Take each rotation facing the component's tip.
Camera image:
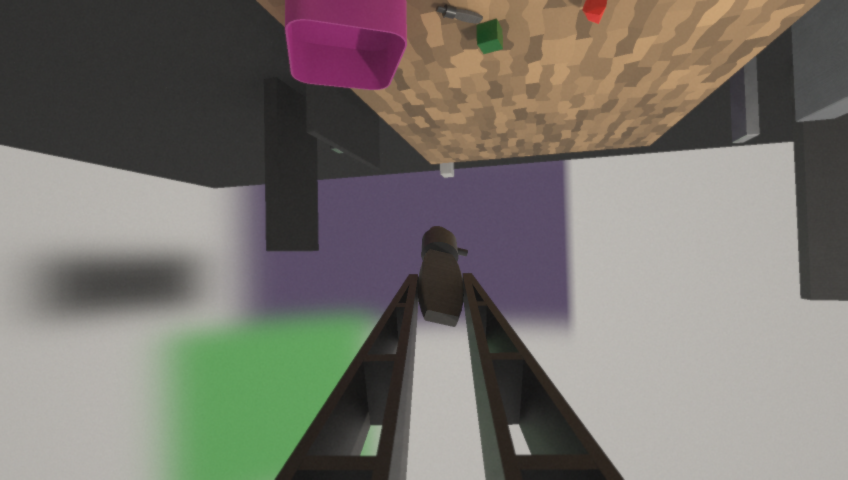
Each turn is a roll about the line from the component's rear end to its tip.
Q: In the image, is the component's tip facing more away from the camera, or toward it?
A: away
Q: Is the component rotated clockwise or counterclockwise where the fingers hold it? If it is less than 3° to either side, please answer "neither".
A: counterclockwise
